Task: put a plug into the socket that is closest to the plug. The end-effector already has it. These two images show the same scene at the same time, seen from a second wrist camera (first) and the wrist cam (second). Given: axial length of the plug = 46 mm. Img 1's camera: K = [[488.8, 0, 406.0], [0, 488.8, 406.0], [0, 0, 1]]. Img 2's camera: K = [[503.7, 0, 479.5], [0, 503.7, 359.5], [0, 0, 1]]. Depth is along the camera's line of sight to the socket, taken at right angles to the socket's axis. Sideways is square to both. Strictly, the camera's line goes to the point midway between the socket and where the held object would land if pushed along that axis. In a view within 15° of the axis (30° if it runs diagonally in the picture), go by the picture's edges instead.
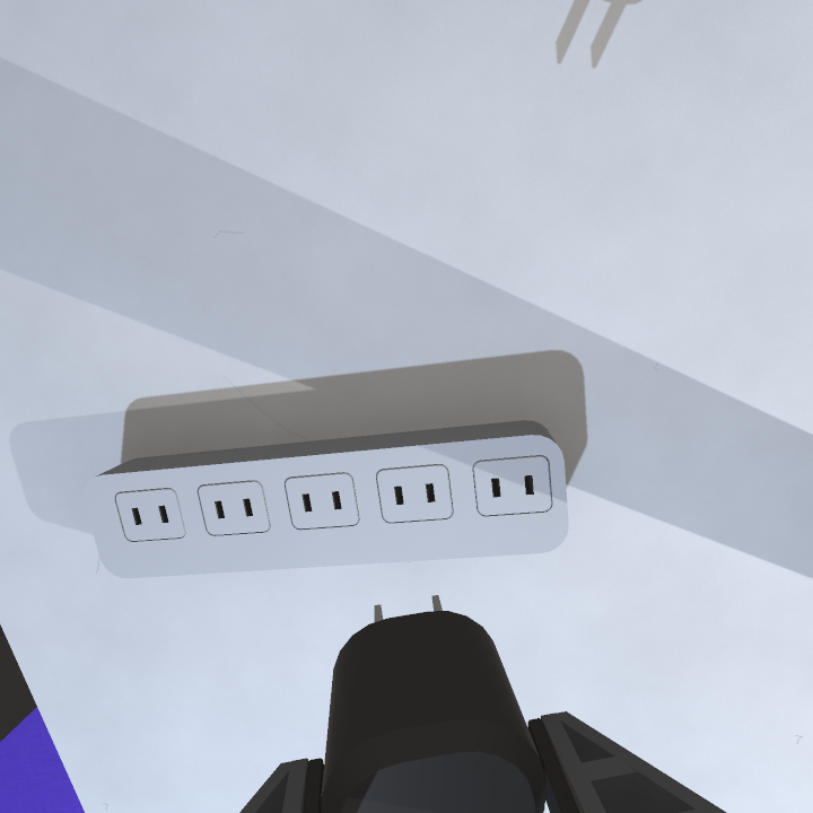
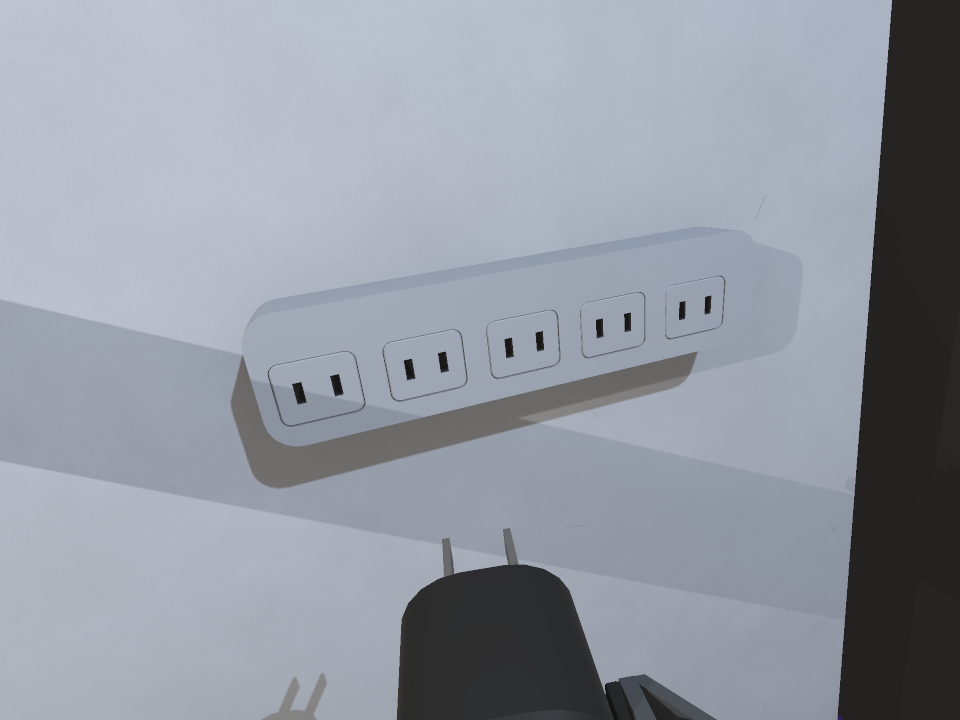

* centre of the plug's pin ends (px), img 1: (408, 612)
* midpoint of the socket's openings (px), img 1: (414, 494)
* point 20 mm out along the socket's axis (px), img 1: (409, 515)
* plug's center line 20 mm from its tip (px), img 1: (417, 677)
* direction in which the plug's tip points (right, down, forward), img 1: [-0.08, -0.17, 0.98]
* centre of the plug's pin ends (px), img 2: (477, 544)
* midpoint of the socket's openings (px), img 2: (426, 365)
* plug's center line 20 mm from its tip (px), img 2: (489, 625)
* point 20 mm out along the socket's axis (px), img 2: (438, 385)
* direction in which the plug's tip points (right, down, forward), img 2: [-0.10, -0.36, 0.93]
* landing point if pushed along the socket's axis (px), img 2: (408, 390)
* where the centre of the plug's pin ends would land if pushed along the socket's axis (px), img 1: (432, 473)
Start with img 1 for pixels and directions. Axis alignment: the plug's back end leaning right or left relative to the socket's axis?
right
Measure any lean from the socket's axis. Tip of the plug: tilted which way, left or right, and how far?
10° to the left
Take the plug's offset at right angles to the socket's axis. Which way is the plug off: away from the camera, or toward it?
toward
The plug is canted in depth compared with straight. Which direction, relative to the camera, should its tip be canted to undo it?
Toward the camera
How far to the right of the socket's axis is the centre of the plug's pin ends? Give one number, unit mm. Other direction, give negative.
5
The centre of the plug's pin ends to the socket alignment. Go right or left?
left
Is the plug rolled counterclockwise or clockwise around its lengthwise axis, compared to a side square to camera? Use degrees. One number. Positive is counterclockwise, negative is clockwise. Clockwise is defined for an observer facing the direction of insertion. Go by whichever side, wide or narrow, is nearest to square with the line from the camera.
0
